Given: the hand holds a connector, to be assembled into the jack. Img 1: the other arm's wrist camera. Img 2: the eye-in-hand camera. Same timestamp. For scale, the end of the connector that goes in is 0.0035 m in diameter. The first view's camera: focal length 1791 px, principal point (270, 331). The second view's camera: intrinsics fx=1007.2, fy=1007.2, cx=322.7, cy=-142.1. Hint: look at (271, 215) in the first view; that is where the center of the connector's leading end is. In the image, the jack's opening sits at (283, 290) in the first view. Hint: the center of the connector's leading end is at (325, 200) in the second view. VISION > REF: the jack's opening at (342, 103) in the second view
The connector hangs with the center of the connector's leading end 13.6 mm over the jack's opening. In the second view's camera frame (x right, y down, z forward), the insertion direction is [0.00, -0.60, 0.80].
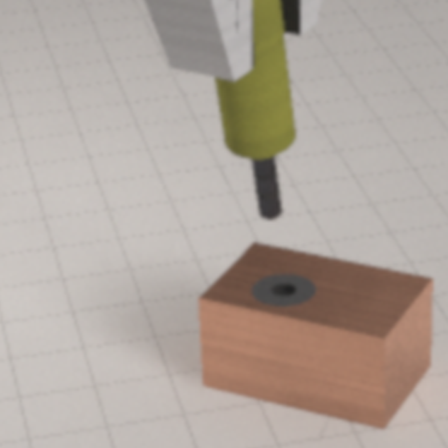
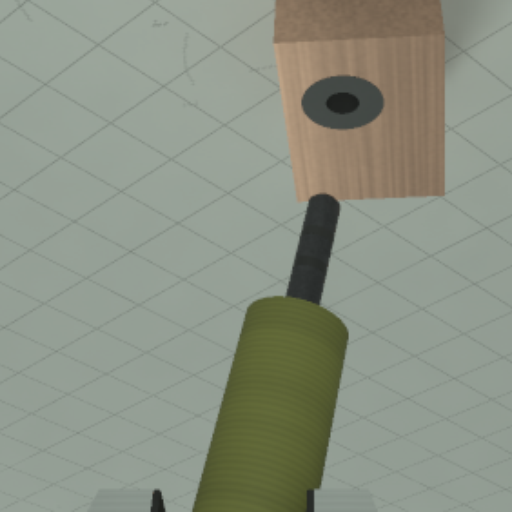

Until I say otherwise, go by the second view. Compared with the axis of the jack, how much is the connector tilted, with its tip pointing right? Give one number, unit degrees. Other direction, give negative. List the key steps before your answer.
Tip at (325, 200)
20 mm back along its center line: (282, 387)
If it were straight, that would be at (326, 390)
The difference has a component of 43.7 px left
At about 10.87 px/mm, that's 43.7 / 10.87 = 4.0 mm
Its rear end leans asin(4.0 / 20) = 12° that way, so its tip points right
=> 12
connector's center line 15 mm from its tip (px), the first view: (259, 131)
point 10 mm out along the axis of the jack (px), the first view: (282, 231)
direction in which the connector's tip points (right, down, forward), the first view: [0.11, 0.74, 0.66]
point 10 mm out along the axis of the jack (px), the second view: (344, 174)
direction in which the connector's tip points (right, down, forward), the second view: [0.20, -0.61, 0.77]
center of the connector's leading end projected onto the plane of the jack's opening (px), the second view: (325, 99)
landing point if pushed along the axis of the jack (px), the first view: (273, 295)
